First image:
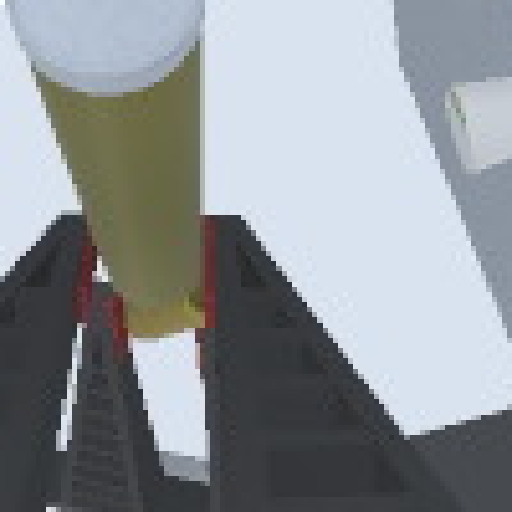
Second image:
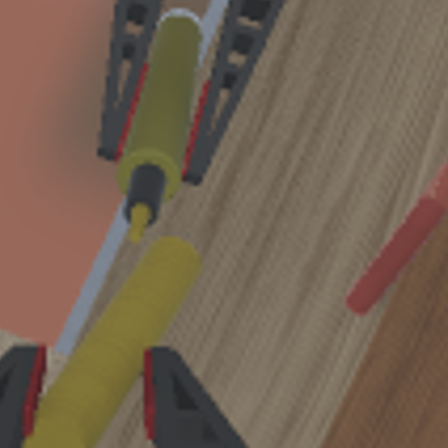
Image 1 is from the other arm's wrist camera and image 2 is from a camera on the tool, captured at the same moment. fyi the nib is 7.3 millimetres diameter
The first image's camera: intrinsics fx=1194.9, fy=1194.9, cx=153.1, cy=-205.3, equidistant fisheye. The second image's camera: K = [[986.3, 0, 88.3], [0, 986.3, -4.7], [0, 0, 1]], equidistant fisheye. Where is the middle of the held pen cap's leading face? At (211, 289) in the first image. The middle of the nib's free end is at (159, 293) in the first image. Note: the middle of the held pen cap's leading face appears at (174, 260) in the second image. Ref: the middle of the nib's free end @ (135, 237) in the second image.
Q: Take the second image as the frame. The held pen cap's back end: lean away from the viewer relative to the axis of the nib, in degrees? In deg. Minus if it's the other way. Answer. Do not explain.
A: 3

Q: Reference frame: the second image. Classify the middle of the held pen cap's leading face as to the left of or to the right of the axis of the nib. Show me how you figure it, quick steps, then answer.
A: Leading end at (174, 260), nib at (135, 237)
Gap along the axis ≈ 2.3 mm
Pushed straight on, it lands at (175, 253)
Its miss has a component of 42.5 px to the right
Scale that way ≈ 5.6 px/mm
Offset = 42.5 / 5.6 = 7.6 mm
Answer: Right

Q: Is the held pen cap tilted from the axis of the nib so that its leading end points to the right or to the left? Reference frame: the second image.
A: Right
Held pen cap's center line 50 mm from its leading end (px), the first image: (146, 314)
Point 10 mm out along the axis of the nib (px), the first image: (161, 304)
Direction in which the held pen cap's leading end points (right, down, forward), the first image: [0.20, -0.48, -0.85]
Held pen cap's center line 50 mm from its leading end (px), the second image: (53, 444)
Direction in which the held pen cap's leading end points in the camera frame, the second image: [0.40, -0.30, 0.87]
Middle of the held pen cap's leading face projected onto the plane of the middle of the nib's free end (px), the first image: (211, 286)
